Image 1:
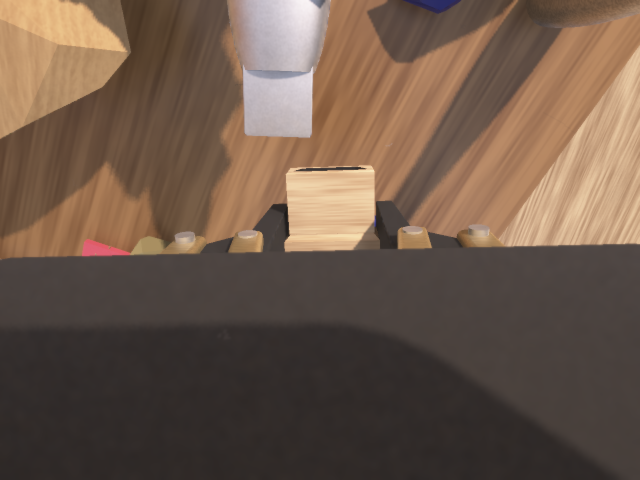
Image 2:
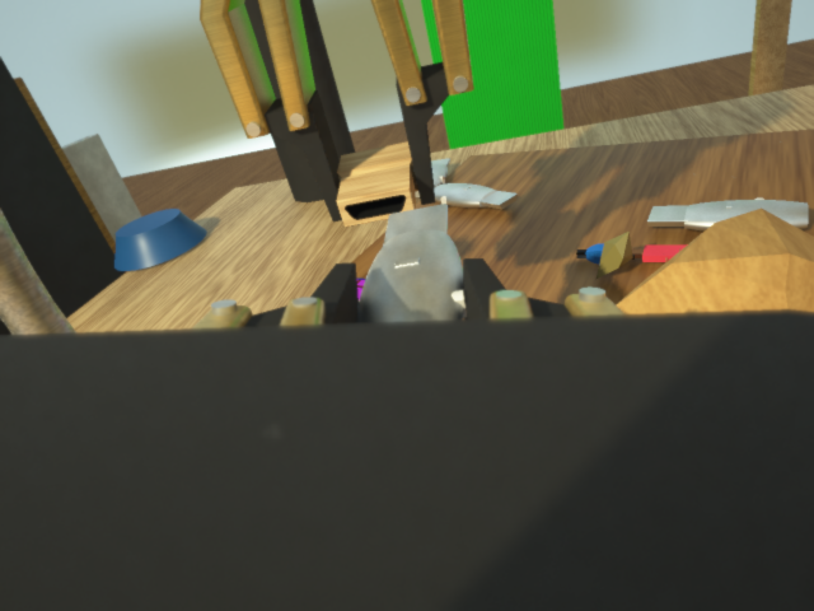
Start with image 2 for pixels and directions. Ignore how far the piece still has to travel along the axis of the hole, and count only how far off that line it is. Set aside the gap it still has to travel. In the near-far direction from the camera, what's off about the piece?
It's too near the camera.
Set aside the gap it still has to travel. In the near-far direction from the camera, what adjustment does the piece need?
Move it farther from the camera.
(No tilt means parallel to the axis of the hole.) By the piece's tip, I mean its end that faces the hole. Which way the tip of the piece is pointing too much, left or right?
It points too much to the right.
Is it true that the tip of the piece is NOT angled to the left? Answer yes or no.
yes
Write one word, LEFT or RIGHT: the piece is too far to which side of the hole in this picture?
RIGHT
